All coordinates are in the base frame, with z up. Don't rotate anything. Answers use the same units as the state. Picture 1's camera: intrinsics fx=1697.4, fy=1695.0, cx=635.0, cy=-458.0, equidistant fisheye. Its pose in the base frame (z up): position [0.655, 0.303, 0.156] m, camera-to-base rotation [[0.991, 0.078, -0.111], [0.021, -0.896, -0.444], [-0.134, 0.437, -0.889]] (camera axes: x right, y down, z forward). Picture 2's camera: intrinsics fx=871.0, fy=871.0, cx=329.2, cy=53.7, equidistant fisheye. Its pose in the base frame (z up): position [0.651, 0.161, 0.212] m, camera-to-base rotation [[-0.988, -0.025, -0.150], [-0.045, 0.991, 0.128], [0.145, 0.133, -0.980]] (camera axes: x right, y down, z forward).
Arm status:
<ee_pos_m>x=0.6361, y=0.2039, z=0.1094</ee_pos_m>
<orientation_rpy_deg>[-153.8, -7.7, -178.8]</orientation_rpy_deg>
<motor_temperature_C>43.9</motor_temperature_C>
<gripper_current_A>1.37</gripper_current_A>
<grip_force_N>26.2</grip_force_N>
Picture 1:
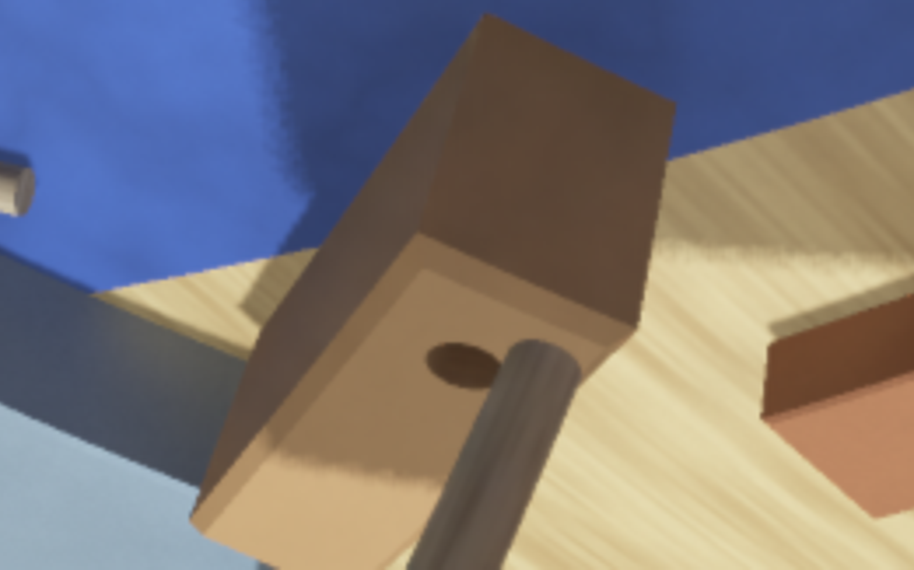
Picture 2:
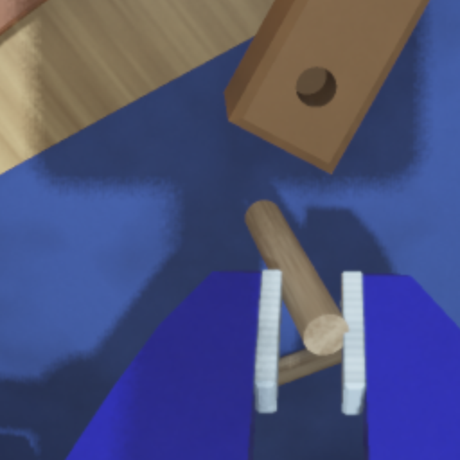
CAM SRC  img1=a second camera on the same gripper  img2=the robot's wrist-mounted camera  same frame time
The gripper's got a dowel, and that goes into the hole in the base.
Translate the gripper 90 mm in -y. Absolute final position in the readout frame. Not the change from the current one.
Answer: x=0.6361, y=0.1139, z=0.1094

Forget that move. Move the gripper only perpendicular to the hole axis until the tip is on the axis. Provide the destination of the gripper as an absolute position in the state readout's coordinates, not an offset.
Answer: x=0.6271, y=0.1856, z=0.1094
